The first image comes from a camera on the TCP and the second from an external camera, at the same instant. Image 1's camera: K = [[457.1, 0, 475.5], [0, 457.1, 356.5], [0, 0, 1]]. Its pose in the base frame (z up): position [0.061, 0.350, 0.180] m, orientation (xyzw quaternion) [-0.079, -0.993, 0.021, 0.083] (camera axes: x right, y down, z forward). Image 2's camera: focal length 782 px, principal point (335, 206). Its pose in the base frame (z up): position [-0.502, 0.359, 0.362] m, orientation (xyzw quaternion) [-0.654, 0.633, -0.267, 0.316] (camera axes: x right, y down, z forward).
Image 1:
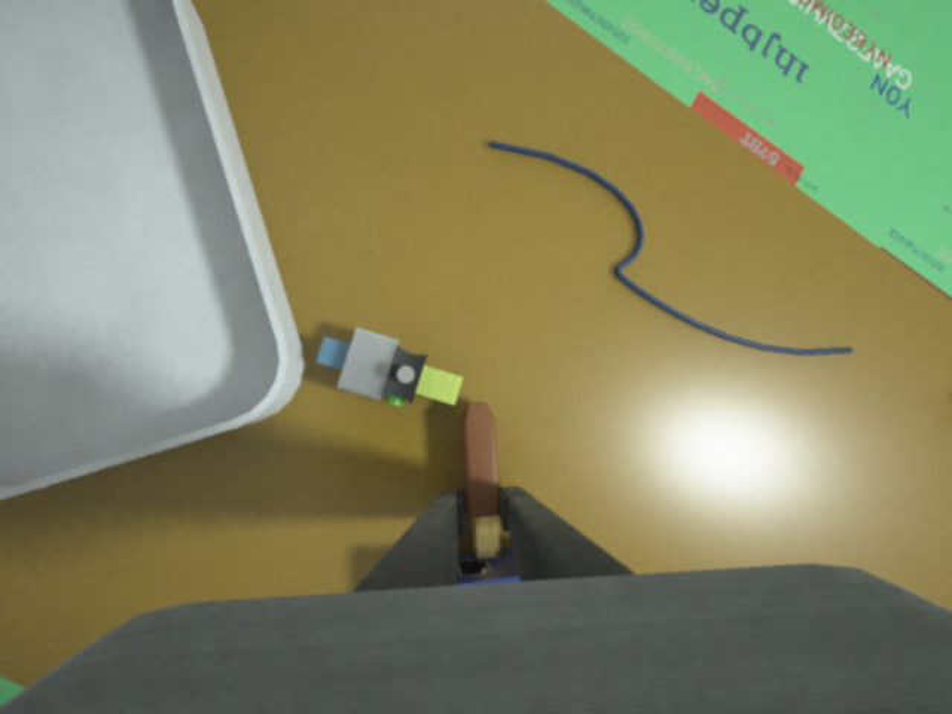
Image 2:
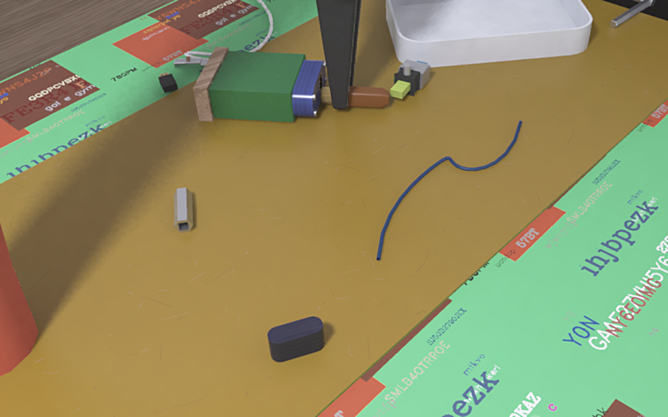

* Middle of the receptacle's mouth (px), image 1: (470, 567)
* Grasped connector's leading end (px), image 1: (484, 552)
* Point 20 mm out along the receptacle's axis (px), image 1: (467, 509)
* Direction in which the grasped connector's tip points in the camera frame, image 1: [0.05, 1.00, -0.05]
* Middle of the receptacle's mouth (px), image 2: (320, 82)
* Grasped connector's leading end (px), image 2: (321, 94)
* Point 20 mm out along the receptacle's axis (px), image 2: (344, 83)
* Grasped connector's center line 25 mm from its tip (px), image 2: (351, 96)
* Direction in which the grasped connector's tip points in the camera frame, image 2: [-0.99, -0.07, 0.16]
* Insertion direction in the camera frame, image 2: [-0.99, -0.07, 0.16]
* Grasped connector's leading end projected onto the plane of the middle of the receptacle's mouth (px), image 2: (320, 94)
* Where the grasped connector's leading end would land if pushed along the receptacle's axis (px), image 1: (484, 556)

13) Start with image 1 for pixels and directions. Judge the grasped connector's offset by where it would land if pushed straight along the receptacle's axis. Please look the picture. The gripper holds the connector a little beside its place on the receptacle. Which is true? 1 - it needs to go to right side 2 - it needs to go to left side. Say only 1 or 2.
2
